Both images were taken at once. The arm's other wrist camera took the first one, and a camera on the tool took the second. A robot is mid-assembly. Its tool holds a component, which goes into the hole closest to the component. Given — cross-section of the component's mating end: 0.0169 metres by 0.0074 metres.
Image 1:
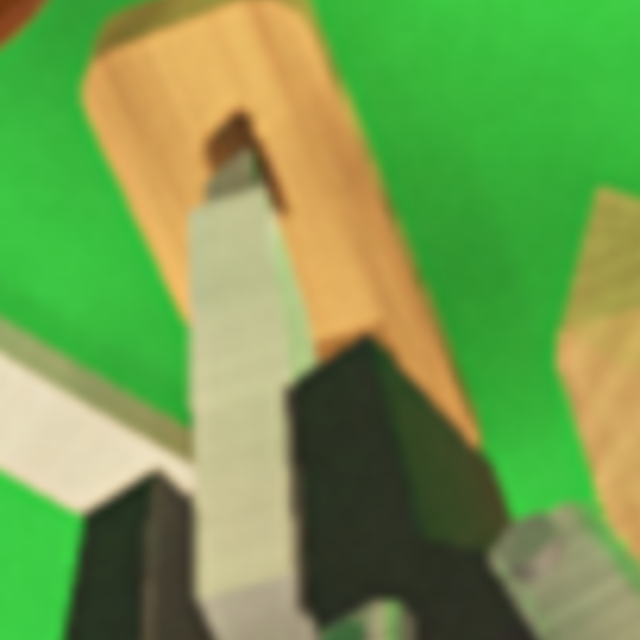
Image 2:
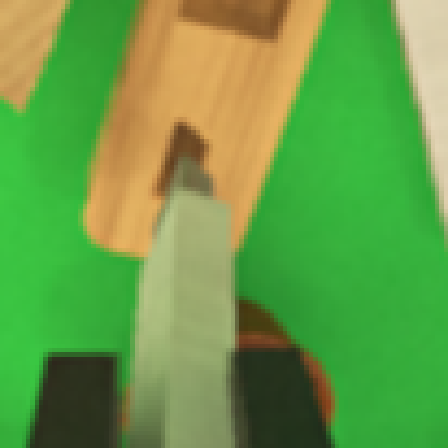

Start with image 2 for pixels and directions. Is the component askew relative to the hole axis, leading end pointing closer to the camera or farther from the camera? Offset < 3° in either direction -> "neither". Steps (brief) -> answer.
Leading end at [186, 195]
50 mm back along its center line: [181, 364]
If it were straight, that would be at [198, 368]
The difference has a component of 4.2 px closer to the camera
At about 5.2 px/mm, that's 4.2 / 5.2 = 0.8 mm
Its rear end leans asin(0.8 / 50) = 1° that way, so its leading end points farther from the camera
=> neither
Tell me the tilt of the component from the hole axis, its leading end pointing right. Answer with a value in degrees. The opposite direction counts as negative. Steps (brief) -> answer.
Leading end at [186, 195]
50 mm back along its center line: [181, 364]
If it were straight, that would be at [198, 368]
The difference has a component of 16.6 px left
At about 6.81 px/mm, that's 16.6 / 6.81 = 2.4 mm
Its rear end leans asin(2.4 / 50) = 3° that way, so its leading end points right
=> 3
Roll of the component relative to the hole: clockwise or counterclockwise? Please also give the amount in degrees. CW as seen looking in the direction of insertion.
clockwise, 4°
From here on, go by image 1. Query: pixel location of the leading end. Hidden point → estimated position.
[242, 211]
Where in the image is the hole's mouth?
[243, 172]
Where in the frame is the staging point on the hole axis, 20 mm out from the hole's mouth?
[243, 239]
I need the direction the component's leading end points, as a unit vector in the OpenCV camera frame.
[-0.03, -0.28, 0.96]
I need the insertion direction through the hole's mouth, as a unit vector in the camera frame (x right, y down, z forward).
[0.02, -0.30, 0.95]
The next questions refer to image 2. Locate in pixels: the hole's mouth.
[183, 164]
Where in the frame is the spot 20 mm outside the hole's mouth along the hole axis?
[187, 218]
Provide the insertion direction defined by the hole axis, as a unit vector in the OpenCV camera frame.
[0.01, -0.39, 0.92]
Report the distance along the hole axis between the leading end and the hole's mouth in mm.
12.0 mm
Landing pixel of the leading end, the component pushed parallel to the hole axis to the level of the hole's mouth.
[183, 164]
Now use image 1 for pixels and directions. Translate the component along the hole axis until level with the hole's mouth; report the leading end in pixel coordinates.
[243, 172]
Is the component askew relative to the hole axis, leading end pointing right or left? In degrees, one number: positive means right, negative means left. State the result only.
-3
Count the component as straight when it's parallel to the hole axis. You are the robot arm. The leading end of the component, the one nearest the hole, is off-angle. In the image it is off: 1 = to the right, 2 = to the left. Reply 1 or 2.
2
